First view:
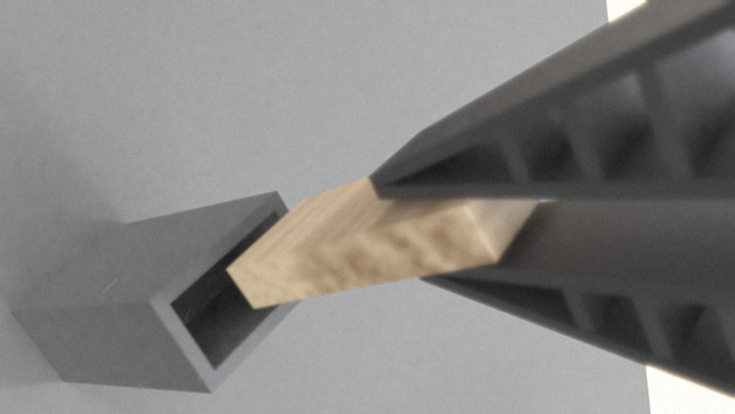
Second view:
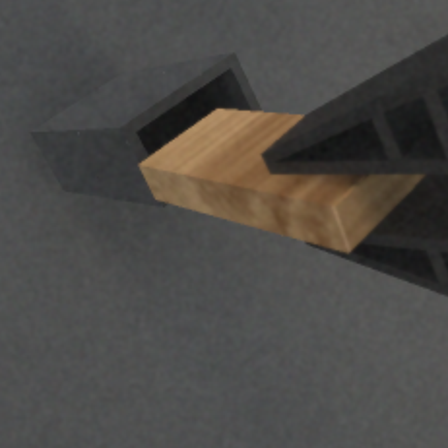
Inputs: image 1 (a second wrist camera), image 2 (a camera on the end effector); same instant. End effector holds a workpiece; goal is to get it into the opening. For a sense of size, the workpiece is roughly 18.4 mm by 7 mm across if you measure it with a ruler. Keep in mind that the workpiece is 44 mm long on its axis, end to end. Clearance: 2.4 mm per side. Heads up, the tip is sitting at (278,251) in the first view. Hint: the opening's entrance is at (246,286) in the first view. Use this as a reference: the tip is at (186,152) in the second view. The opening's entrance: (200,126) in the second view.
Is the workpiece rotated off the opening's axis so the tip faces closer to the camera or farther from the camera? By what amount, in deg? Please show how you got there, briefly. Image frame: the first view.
If it were straight, the workpiece would be seen about 39° from end-on
It's seen about 37° from end-on
Its tail end leans 39 - 37 = 2° closer to the camera, so its tip points farther from the camera
Answer: 2° farther
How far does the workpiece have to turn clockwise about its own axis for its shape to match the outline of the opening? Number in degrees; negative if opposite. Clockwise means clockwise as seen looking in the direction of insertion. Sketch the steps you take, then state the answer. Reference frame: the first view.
Across its tip, its midline runs from (266,232) to (291,270)
Matched to the opening, that would run from (266,232) to (291,270)
So it's rolled about 0°
Answer: 0
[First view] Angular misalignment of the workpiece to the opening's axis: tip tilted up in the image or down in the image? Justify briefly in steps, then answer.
Tip at (278,251)
30 mm back along its center line: (425,211)
If it were straight, that would be at (434,231)
The difference has a component of 20.4 px up in the image
At about 8.26 px/mm, that's 20.4 / 8.26 = 2.5 mm
Its tail end leans asin(2.5 / 30) = 5° that way, so its tip points down in the image
Answer: down
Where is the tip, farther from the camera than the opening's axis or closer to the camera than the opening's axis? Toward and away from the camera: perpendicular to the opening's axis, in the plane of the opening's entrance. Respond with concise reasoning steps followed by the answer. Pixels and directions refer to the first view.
The first view: tip at (278,251), opening at (246,286)
The second view: tip at (186,152), opening at (200,126)
Let g be the gap along the axis, d the offset away from the first view's camera, and s the offset downward in the first view
s ≈ -4.6 mm
In the first view it looks 5.1 mm out along the axis: 0.6 g + 0.8 d + 0.03 s = 5.1
In the second view it looks -2.5 mm out along the axis: 0.55 g - 0.84 d + 0.04 s = -2.5
Solving: g = 2.7 mm, d = 4.5 mm
Answer: farther
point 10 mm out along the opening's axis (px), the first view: (290,282)
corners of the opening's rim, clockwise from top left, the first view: (169,304), (275,209), (311,271), (214,371)
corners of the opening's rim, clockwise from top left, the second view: (135,132), (231,67), (257,122), (167,190)
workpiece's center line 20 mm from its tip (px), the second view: (262,165)
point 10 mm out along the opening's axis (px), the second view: (233,125)
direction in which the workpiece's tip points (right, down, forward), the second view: [-0.65, -0.13, 0.75]
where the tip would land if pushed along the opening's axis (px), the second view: (178,152)
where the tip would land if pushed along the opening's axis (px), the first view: (267,252)
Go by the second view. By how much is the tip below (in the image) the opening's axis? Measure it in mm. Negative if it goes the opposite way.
4.6
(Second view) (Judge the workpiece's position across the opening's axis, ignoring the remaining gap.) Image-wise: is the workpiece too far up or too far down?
Too far down
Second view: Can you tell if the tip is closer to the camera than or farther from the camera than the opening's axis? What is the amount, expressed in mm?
4.6 mm closer
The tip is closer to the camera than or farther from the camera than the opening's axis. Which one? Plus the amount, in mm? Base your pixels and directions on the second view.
4.6 mm closer
